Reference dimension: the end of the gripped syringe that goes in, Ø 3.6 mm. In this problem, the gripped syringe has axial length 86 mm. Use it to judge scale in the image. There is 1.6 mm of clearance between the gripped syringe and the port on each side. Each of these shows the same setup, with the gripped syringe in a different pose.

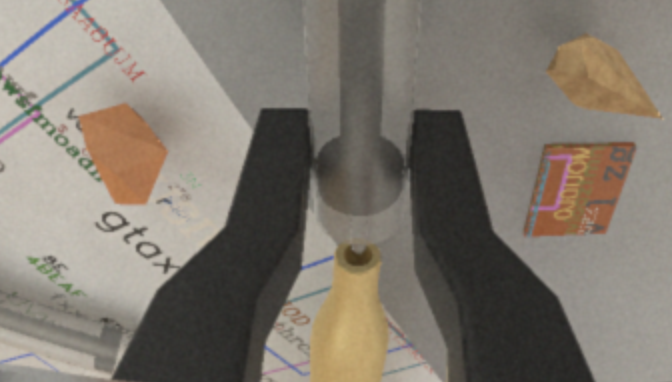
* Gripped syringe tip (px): (358, 247)
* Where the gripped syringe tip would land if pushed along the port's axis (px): (355, 275)

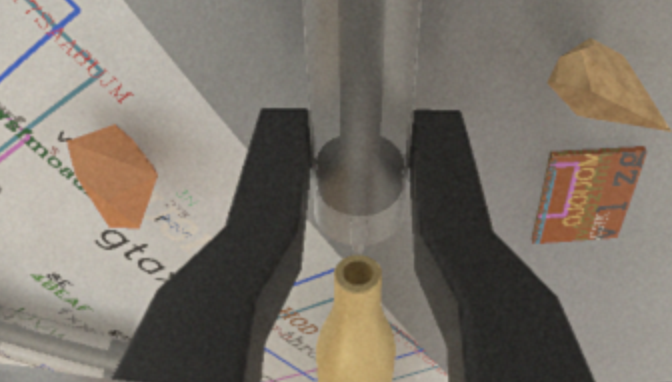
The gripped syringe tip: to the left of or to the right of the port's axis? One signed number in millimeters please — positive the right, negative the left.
0.0
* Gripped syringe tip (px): (358, 247)
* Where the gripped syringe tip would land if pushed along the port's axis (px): (358, 272)

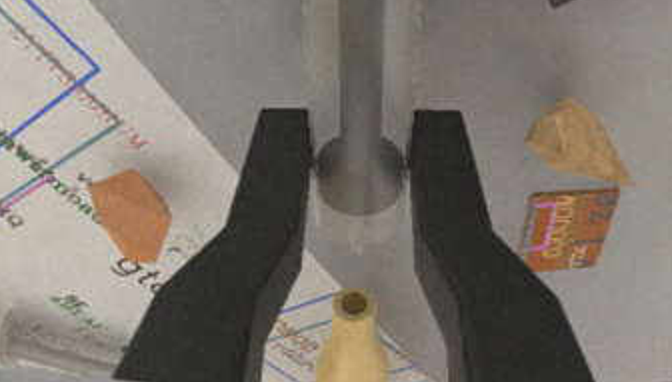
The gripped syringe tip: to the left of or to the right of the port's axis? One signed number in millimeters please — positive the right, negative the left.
0.8
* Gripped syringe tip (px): (358, 247)
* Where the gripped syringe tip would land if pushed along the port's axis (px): (356, 313)

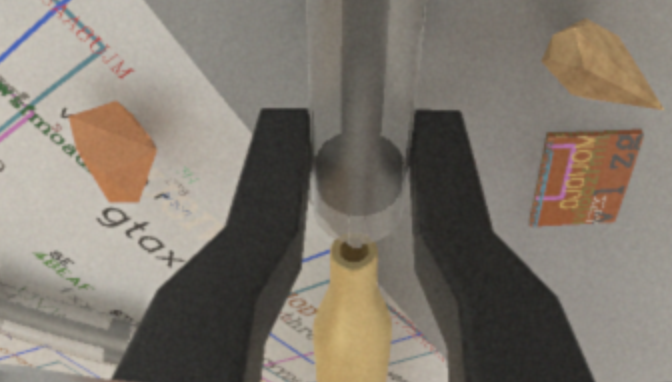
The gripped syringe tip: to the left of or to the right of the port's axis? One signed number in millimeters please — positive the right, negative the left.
0.4
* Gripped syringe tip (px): (355, 242)
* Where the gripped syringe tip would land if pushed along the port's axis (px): (355, 261)

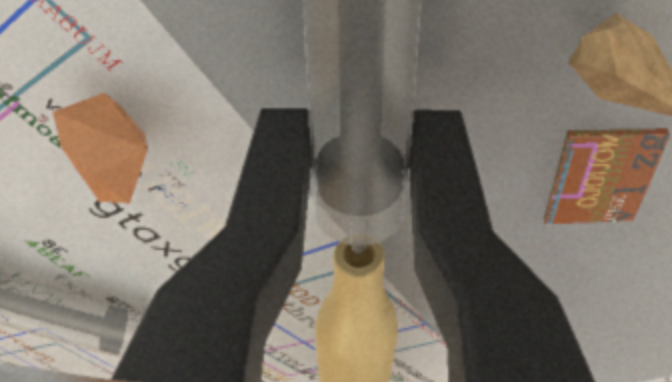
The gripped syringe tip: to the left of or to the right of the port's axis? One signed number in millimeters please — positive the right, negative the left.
-0.1
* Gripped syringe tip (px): (358, 247)
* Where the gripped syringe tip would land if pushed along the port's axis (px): (358, 248)

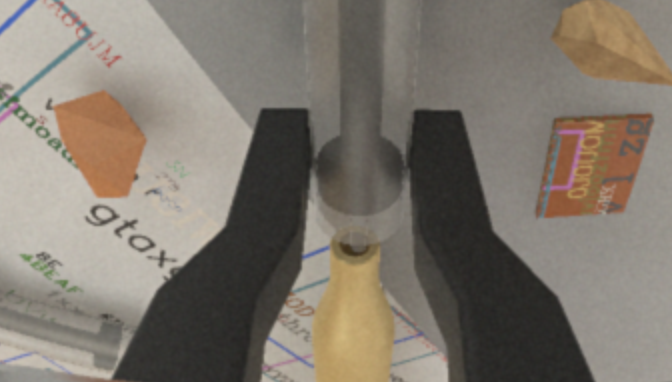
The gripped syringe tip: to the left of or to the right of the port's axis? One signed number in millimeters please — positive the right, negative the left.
0.7
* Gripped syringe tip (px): (358, 247)
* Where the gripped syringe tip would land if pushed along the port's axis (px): (358, 247)

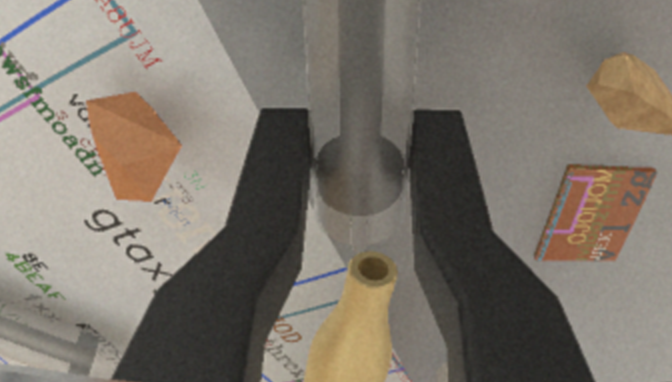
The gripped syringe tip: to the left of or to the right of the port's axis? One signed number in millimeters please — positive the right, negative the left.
-4.1
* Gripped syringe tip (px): (358, 247)
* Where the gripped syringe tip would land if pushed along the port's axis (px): (354, 264)

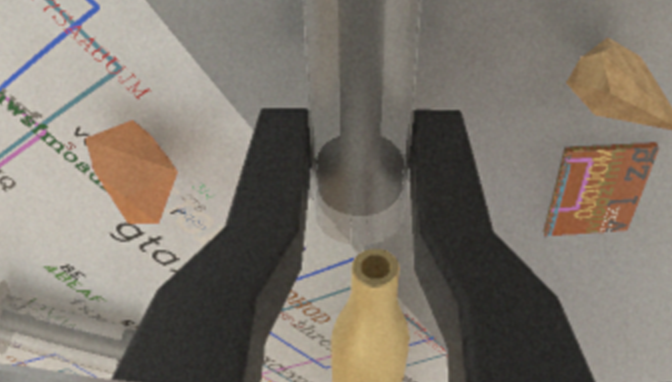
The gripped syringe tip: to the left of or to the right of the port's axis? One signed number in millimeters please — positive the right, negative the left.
-3.9
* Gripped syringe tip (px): (358, 247)
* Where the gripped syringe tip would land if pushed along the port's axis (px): (357, 273)
